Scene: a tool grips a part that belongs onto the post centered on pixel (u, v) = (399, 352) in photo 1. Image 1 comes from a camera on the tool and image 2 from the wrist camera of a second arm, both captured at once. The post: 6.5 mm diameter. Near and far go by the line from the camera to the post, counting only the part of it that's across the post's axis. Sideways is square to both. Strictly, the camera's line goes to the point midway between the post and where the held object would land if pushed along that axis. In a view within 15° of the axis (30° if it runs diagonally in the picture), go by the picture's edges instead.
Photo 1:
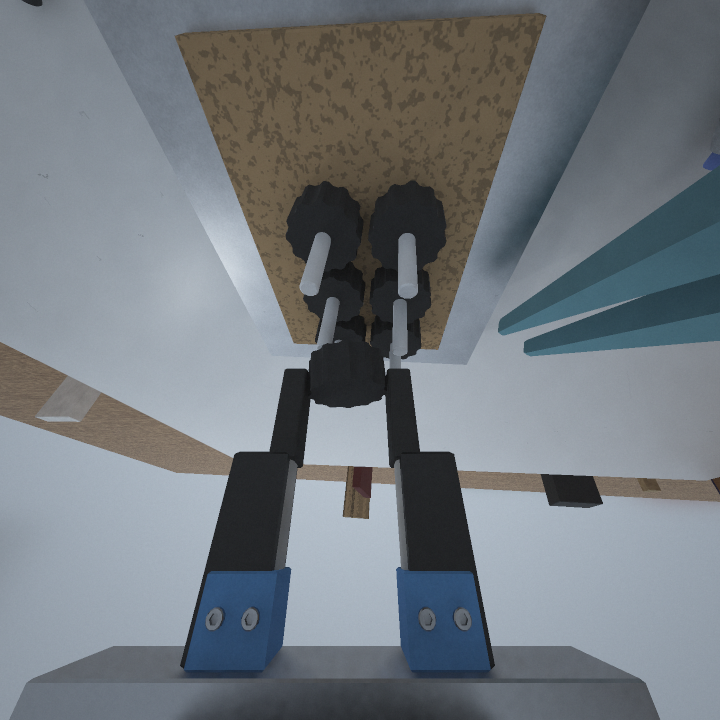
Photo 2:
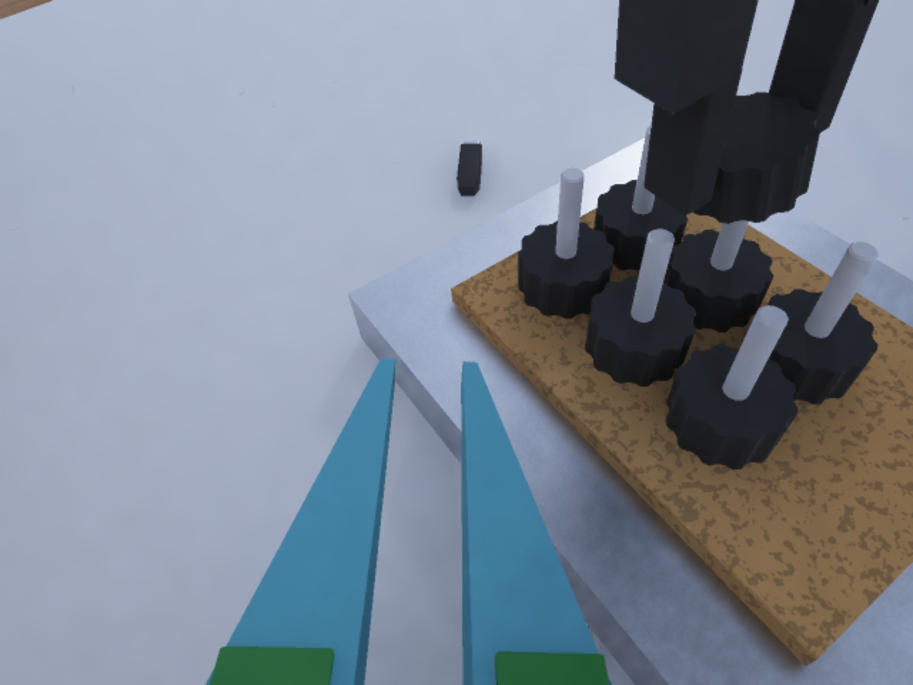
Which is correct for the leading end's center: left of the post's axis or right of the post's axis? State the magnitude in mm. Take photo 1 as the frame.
left, 21.9 mm

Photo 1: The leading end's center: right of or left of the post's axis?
left

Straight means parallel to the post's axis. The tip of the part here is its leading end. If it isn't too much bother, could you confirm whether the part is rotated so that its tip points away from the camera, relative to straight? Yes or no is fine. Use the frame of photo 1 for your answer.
No

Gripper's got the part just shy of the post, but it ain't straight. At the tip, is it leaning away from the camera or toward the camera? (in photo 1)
Toward
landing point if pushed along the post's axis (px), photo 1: (348, 345)
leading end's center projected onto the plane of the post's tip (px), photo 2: (732, 207)
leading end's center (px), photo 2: (740, 182)

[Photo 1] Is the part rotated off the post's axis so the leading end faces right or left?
left
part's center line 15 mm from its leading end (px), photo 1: (348, 394)
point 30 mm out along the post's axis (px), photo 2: (687, 129)
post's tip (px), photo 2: (661, 236)

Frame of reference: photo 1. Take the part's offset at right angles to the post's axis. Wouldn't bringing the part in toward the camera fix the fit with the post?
No

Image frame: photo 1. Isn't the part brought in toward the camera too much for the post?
Yes
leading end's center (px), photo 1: (346, 360)
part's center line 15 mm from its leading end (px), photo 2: (746, 130)
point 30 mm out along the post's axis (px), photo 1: (399, 418)
